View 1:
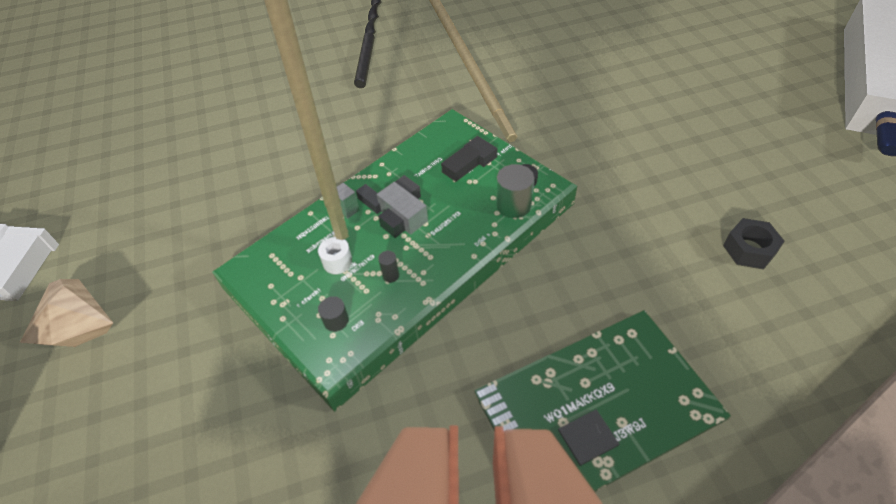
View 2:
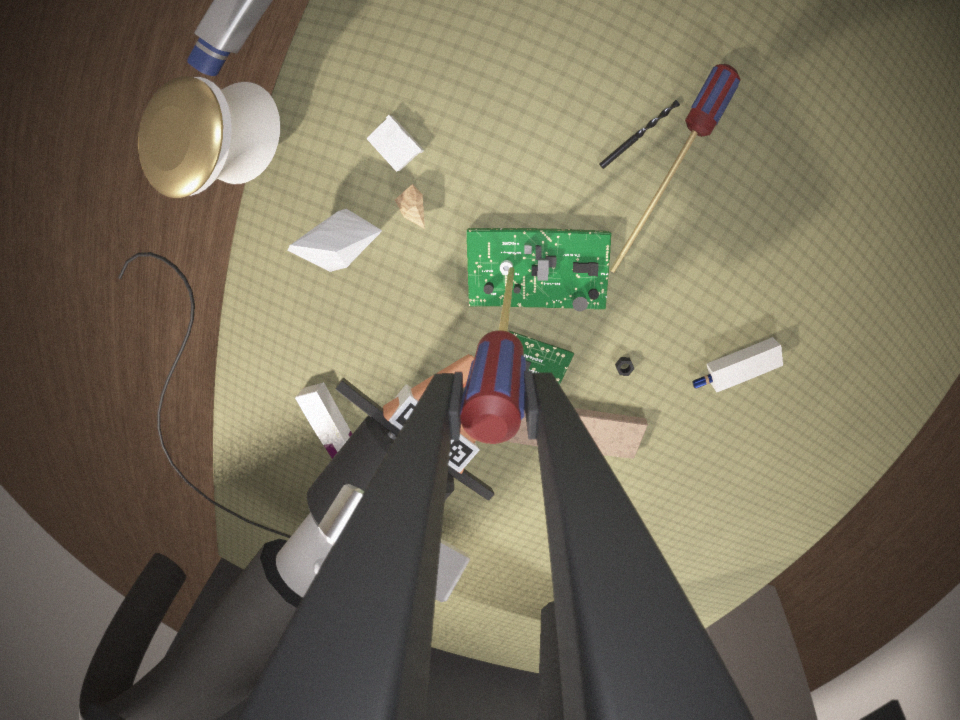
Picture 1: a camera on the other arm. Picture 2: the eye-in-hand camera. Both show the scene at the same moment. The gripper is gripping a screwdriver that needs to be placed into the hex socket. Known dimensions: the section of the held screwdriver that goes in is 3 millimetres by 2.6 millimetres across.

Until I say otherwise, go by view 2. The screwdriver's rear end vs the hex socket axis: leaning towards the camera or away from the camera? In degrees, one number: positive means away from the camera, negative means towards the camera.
1
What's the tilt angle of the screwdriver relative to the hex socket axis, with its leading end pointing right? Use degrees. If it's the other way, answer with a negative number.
0
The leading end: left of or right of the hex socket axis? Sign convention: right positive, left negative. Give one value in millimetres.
2.7
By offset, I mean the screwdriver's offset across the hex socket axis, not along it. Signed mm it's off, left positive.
-2.7 mm
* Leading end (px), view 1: (341, 235)
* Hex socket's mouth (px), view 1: (333, 248)
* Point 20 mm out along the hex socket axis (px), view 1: (311, 180)
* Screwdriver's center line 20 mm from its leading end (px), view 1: (322, 166)
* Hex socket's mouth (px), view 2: (506, 268)
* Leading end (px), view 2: (511, 269)
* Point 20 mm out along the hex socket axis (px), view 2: (503, 280)
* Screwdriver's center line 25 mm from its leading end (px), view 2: (509, 285)
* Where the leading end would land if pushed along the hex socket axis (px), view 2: (511, 268)
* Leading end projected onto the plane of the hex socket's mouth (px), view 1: (343, 241)
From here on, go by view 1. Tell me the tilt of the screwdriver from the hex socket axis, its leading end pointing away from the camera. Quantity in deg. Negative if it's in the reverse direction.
1
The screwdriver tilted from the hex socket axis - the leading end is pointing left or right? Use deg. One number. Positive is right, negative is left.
-1
